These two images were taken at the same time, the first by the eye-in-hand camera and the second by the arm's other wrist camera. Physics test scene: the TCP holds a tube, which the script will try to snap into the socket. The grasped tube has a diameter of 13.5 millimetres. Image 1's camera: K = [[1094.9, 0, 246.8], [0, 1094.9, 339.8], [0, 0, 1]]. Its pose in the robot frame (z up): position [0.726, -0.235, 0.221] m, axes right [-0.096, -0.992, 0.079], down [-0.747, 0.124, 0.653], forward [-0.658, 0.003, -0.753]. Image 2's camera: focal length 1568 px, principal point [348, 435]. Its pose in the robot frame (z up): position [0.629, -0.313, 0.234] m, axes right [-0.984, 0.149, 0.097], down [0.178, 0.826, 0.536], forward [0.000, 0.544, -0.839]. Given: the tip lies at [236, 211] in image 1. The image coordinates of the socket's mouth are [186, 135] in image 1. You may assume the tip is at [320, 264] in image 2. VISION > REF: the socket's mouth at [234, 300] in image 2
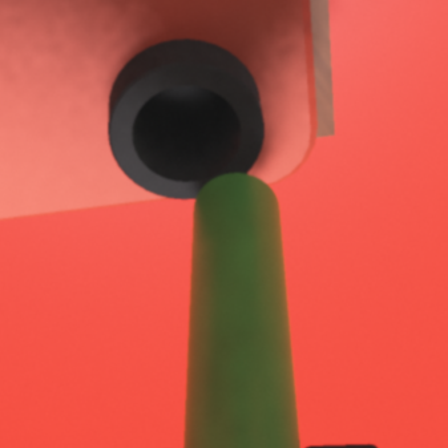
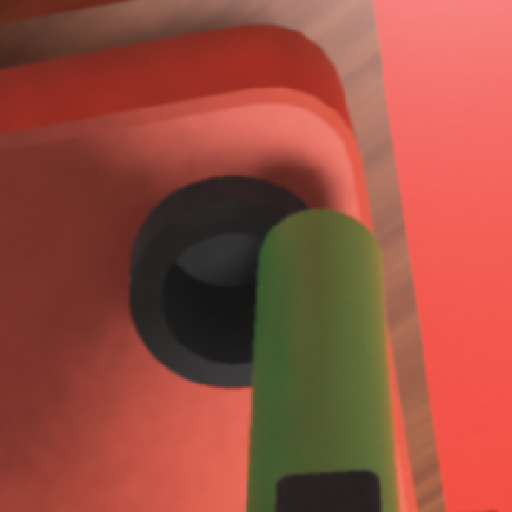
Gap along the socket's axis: 7 mm
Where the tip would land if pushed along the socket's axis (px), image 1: [233, 187]
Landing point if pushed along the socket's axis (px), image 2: [315, 236]
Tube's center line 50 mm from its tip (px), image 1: [241, 420]
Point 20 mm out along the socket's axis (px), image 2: [241, 389]
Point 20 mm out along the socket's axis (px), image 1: [192, 208]
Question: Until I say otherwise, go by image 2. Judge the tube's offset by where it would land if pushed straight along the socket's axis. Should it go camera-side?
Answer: No.
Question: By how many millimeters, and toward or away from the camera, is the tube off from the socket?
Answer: 7 mm toward the camera.
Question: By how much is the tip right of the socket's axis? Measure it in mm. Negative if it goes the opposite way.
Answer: +10
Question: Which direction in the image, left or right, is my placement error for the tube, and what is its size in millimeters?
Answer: Right, 10 mm
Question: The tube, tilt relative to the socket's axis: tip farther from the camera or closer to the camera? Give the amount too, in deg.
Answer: Closer, 3 degrees
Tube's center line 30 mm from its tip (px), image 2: [322, 424]
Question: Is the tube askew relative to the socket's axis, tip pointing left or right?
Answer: Right
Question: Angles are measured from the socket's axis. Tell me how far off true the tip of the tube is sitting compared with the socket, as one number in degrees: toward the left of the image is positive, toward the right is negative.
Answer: -5°
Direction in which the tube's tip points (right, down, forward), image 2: [-0.02, -0.59, 0.81]
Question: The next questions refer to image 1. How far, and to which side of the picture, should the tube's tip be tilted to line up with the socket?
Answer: 3° to the left
